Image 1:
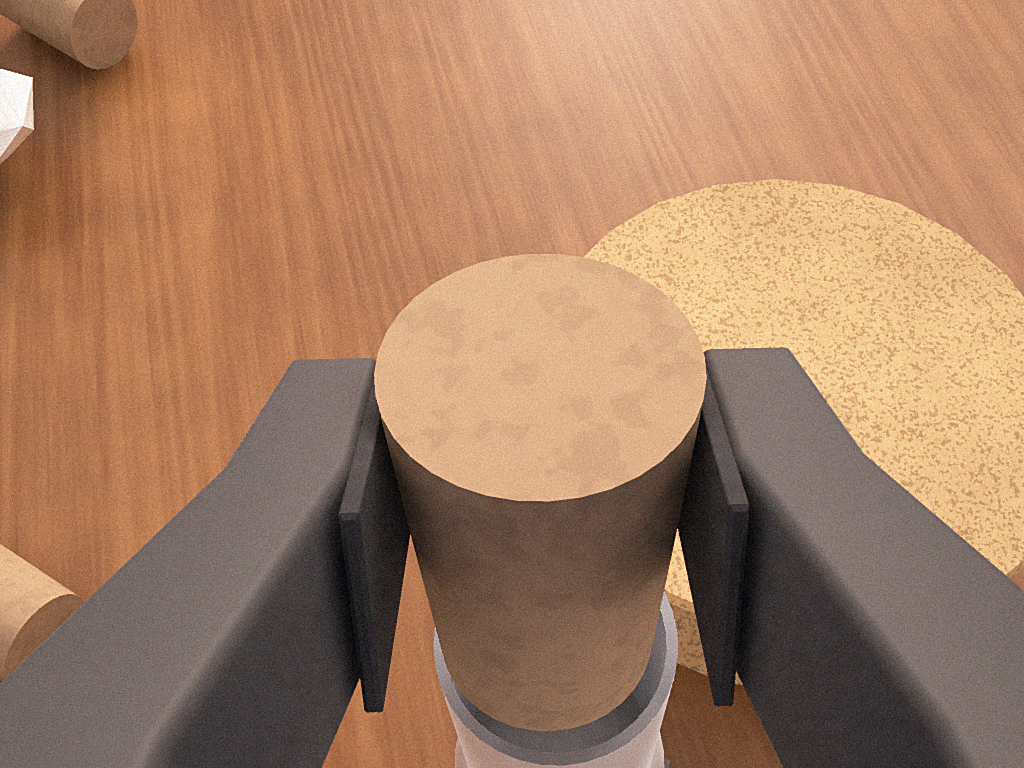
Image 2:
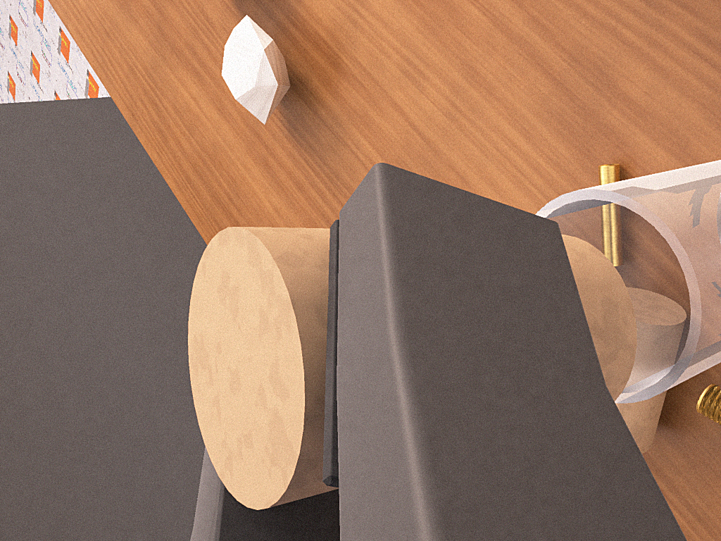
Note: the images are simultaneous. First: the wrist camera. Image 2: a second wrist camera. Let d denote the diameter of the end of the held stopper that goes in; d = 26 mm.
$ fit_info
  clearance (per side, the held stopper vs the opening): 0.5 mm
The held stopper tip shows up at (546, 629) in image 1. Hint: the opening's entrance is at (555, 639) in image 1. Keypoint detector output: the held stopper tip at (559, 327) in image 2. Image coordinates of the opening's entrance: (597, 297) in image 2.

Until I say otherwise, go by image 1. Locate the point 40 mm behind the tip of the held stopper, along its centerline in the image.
(540, 403)
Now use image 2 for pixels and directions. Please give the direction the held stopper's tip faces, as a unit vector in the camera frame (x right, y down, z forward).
[0.84, -0.05, 0.54]
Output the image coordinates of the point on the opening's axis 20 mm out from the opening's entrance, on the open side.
(497, 332)
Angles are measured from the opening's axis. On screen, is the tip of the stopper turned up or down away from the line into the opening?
down
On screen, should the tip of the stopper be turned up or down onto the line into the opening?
up
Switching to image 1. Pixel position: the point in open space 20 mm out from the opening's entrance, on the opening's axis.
(553, 577)
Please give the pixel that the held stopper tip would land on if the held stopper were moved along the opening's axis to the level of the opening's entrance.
(547, 654)
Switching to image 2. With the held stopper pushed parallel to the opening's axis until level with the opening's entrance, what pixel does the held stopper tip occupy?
(599, 312)
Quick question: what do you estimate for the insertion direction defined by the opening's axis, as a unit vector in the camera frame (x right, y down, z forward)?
[0.78, -0.19, 0.59]
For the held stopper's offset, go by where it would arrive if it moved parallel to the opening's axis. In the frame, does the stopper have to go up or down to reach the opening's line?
It has to go up in the frame.
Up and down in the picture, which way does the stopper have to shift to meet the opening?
Up
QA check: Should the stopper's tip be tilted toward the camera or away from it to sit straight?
The tip should be tilted 2° away from the camera.
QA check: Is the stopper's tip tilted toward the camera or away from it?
The tip is tilted 2° toward the camera.
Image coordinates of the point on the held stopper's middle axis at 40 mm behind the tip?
(283, 361)
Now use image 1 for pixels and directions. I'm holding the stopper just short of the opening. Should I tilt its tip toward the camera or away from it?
Away from the camera.
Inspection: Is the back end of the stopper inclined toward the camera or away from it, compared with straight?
The back end is inclined 9° away from the camera.
